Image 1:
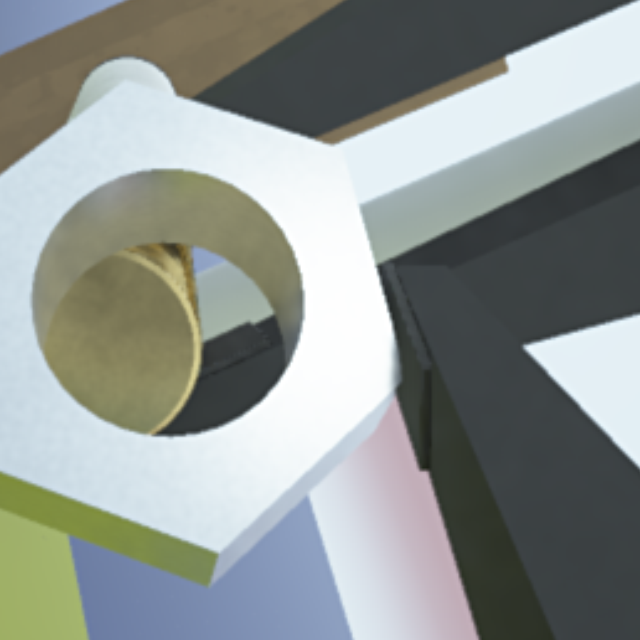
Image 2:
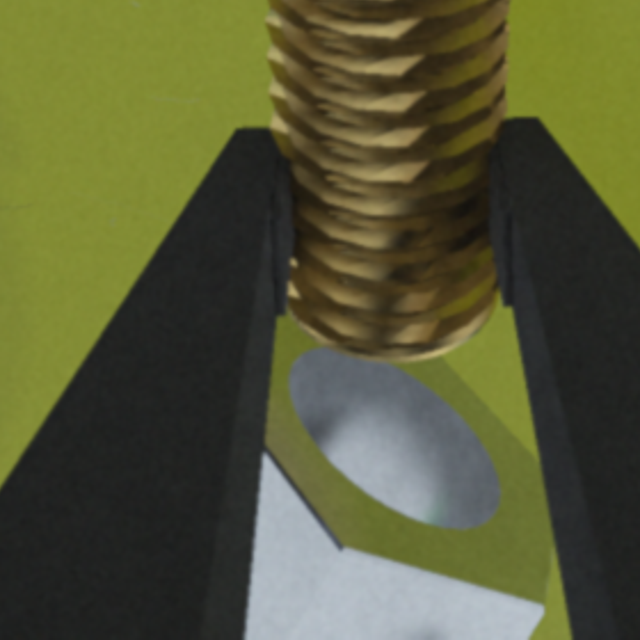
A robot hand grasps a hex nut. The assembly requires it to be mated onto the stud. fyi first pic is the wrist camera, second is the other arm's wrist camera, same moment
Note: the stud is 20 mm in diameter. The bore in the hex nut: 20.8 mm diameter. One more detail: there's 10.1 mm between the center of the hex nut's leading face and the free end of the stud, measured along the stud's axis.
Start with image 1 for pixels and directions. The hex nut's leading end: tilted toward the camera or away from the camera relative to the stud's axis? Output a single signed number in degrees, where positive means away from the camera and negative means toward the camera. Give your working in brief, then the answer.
Leading end at (164,358)
10 mm back along its center line: (166,323)
If it were straight, that would be at (165,397)
The difference has a component of 67.3 px toward the camera
At about 12.52 px/mm, that's 67.3 / 12.52 = 5.4 mm
Its back end leans asin(5.4 / 10) = 33° that way, so its leading end points away from the camera
So: 33
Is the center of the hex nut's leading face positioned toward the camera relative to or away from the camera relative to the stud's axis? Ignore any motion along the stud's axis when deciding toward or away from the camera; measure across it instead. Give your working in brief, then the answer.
Image 1: leading end at (164,358), stud at (97,350)
Image 2: leading end at (395,431), stud at (390,284)
Let g be the gap along the axis, d the offset away from image 1's camera, and s the offset to the right in image 1
s ≈ 6.1 mm
In image 1 it looks 0.0 mm out along the axis: 0.29 g + 0.95 d - 0.07 s = 0.0
In image 2 it looks 12.0 mm out along the axis: 0.75 g - 0.28 d + 0.6 s = 12.0
Solving: g = 10.1 mm, d = -2.6 mm
So: Toward
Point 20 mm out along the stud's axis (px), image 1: (87,425)
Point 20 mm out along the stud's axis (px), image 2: (392,454)
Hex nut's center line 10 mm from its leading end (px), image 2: (339,524)
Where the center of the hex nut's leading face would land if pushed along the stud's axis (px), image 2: (394,340)
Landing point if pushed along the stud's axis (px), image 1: (163,325)
